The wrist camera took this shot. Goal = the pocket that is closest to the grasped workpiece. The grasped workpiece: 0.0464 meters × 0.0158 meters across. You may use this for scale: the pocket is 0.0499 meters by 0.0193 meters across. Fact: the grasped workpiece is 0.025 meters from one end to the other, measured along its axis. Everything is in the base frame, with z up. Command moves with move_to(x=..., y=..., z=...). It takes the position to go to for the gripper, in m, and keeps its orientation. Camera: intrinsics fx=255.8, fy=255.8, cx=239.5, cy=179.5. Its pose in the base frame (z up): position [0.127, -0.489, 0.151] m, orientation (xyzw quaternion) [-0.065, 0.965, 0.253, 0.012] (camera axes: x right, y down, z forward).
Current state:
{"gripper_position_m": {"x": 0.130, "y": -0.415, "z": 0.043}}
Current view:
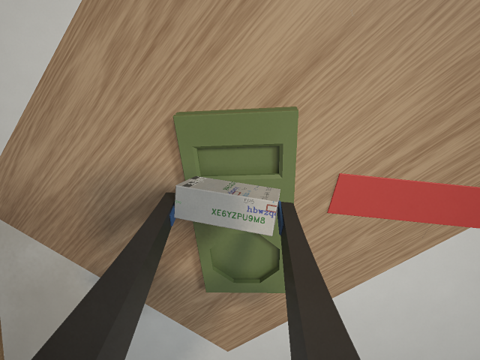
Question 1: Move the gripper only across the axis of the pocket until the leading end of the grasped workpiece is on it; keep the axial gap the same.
move_to(x=0.131, y=-0.423, z=0.043)
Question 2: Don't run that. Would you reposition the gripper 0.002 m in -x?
move_to(x=0.128, y=-0.415, z=0.043)
